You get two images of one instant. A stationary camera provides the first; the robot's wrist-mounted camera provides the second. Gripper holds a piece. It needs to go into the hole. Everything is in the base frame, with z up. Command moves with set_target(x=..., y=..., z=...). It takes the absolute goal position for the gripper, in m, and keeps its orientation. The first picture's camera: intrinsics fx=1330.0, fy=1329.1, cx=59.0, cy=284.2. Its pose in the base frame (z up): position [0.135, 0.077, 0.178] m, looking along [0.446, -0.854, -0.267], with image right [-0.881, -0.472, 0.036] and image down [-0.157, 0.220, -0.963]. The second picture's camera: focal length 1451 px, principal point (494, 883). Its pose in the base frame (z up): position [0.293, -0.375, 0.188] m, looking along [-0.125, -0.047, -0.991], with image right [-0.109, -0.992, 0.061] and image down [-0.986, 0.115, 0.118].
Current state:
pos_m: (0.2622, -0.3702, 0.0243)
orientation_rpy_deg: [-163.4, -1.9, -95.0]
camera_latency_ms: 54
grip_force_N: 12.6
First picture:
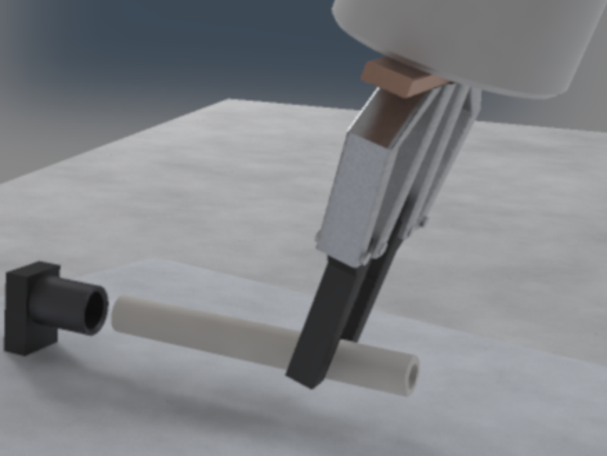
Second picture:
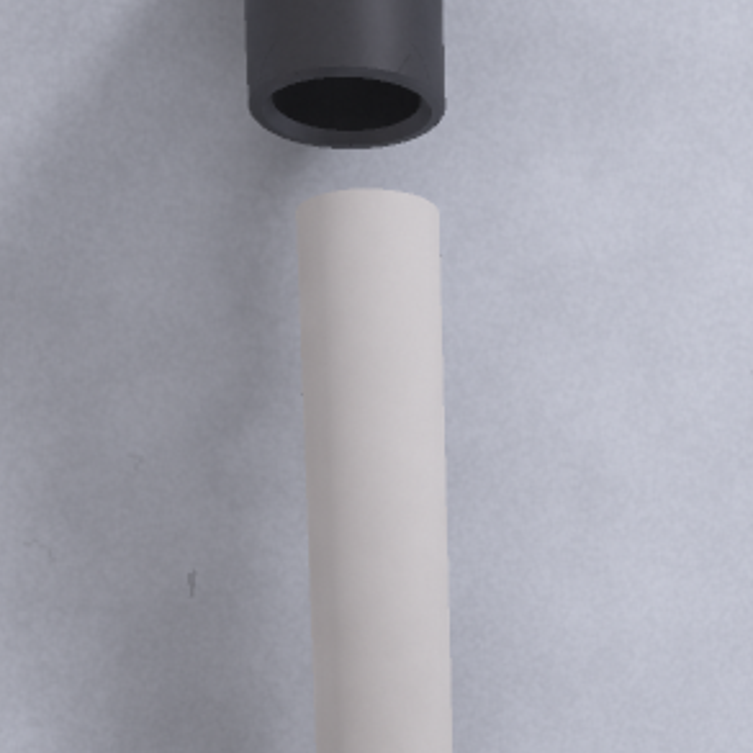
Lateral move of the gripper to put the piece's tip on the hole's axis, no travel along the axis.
set_target(x=0.2624, y=-0.3684, z=0.0236)
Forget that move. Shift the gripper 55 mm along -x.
set_target(x=0.2072, y=-0.3702, z=0.0243)
